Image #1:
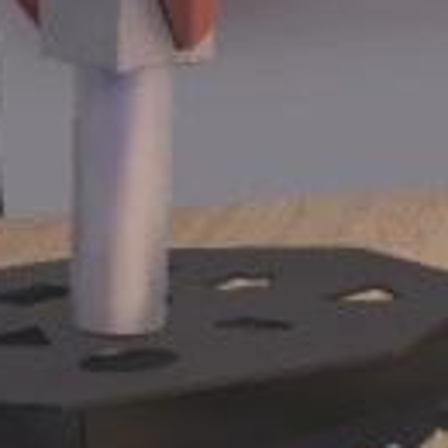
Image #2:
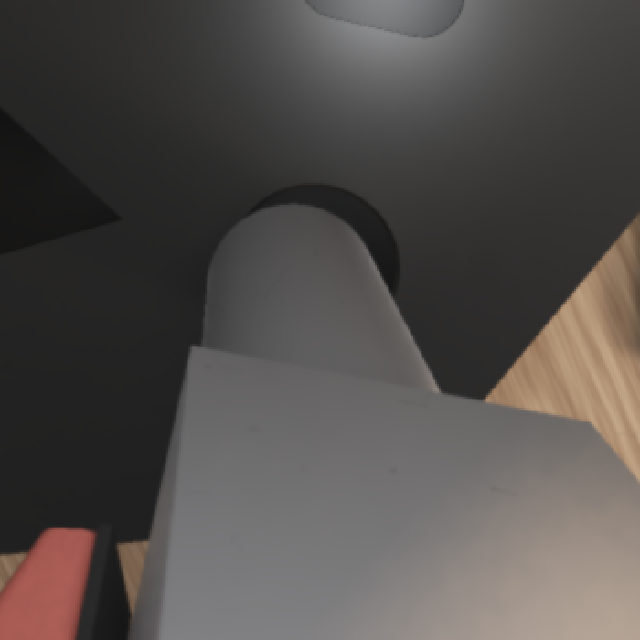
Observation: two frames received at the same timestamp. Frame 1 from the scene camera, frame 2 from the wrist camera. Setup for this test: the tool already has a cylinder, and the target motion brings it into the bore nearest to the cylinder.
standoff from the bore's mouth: 10 mm
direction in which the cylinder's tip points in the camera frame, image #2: [-0.04, -0.17, 0.98]
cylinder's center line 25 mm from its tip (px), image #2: [300, 334]
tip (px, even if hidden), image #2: [290, 282]
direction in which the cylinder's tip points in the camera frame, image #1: [0.00, 0.97, 0.24]
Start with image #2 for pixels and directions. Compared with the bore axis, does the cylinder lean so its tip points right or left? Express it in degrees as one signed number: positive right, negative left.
-9
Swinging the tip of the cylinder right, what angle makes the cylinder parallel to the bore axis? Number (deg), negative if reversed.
9
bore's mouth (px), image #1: [128, 359]
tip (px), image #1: [116, 326]
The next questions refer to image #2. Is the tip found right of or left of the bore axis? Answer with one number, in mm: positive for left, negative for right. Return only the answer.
3
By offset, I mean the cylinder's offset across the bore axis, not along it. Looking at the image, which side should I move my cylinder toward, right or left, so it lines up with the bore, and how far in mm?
Right, 3 mm
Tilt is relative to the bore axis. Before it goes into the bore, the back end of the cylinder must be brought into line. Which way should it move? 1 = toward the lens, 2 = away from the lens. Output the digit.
2
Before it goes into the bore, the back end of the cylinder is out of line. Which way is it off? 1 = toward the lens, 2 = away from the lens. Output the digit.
1
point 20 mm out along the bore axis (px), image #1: [121, 295]
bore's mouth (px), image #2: [314, 266]
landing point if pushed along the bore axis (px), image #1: [119, 358]
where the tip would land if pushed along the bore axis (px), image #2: [296, 265]
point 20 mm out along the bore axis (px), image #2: [305, 302]
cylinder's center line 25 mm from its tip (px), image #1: [118, 247]
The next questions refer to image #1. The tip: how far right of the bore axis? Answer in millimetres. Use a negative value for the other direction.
-3
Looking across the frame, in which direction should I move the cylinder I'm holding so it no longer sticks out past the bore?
To the right.
